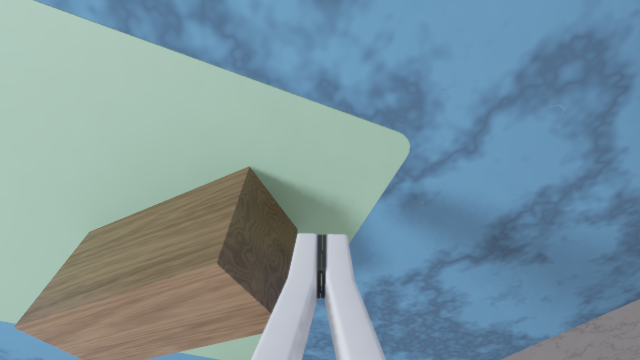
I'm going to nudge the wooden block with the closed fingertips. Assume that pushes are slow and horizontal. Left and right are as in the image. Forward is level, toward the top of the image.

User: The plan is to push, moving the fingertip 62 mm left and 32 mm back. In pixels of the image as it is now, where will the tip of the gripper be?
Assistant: (205, 285)

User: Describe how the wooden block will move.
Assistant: It slides along with almost no turn.

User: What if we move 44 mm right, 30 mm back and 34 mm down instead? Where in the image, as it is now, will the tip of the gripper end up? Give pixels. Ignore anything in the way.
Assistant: (395, 238)

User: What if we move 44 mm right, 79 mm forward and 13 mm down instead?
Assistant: (451, 73)

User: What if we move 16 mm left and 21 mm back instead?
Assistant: (290, 275)

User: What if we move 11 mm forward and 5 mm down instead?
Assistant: (322, 225)

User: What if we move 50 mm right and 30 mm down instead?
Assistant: (415, 207)
